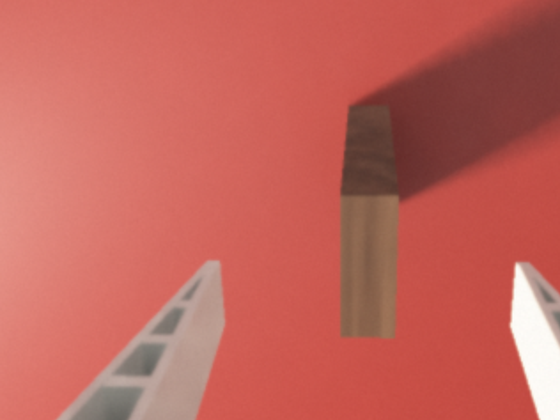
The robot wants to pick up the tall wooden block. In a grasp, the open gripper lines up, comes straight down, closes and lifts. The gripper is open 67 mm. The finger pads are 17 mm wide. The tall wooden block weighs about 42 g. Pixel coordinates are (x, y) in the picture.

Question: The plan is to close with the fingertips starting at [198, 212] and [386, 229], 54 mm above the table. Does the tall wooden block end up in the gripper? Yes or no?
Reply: No
